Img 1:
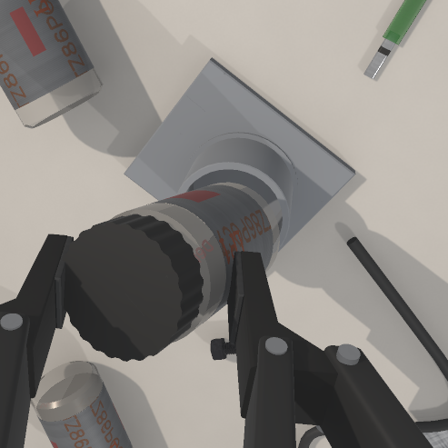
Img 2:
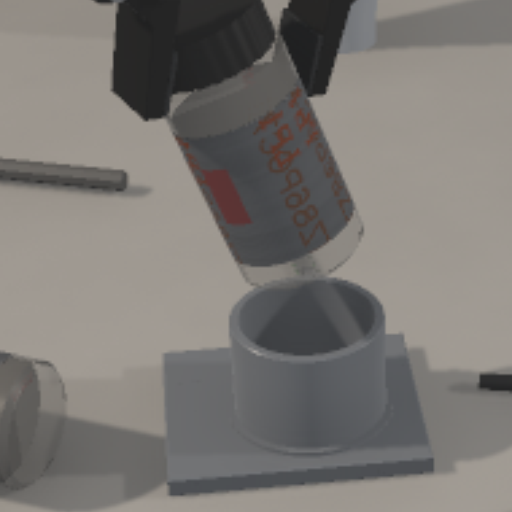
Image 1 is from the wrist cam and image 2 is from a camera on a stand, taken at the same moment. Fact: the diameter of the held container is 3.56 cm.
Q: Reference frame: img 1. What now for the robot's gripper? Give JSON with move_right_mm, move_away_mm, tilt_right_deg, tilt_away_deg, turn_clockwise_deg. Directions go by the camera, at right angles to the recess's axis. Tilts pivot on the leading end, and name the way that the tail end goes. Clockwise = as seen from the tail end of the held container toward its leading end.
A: {"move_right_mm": -1.7, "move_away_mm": 2.9, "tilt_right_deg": 17, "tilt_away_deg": 10, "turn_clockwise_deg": 0}
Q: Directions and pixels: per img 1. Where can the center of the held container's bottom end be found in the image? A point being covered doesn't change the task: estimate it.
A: x=230, y=233
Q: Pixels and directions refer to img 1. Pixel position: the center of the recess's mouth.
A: x=230, y=217
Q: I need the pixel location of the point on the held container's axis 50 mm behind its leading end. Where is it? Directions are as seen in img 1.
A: x=164, y=268
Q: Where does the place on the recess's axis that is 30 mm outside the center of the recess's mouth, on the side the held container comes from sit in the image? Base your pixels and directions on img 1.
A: x=218, y=255
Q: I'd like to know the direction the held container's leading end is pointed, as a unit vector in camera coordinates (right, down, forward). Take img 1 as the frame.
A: [0.46, -0.14, 0.87]
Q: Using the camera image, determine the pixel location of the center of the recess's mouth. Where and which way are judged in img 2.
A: x=306, y=316
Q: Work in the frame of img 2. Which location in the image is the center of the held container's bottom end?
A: x=304, y=254
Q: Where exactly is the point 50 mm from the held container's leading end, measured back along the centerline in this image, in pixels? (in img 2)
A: x=233, y=98
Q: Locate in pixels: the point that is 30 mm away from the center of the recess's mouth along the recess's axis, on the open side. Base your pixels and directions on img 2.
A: x=302, y=222
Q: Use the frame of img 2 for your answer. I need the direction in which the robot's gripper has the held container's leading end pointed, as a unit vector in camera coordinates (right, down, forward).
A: [0.34, 0.78, 0.53]
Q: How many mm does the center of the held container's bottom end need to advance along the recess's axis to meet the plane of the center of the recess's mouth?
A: 18 mm
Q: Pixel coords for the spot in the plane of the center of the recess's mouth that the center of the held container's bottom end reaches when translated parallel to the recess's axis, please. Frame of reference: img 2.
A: x=307, y=309
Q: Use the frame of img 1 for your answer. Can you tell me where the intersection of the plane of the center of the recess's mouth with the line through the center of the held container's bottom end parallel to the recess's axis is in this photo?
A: x=236, y=212
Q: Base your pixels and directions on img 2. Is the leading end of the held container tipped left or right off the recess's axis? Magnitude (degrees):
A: right, 19.4°
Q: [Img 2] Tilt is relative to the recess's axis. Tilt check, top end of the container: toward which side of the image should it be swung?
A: Right
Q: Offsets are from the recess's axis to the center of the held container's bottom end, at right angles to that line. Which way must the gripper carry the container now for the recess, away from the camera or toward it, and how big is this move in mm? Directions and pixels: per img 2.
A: Toward the camera, 3 mm.
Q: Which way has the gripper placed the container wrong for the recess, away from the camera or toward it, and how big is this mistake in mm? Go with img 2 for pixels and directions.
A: Away from the camera, 3 mm.
